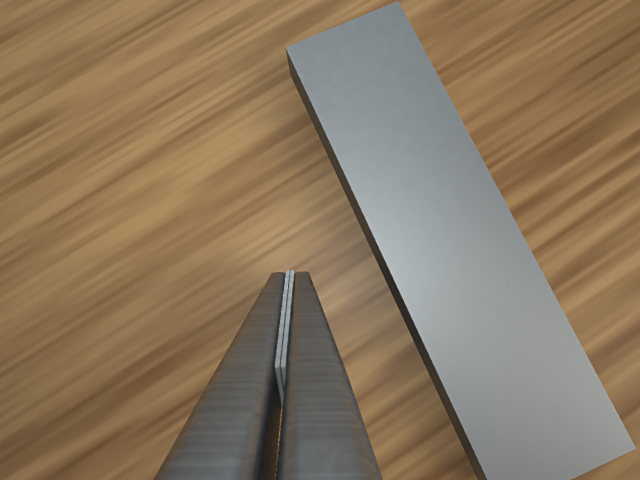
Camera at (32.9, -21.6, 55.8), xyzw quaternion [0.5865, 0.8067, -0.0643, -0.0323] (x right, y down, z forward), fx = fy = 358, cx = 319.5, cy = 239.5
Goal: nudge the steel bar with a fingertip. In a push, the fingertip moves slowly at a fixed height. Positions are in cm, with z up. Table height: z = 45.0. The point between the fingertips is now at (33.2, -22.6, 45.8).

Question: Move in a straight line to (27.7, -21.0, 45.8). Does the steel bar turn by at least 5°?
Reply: Yes.
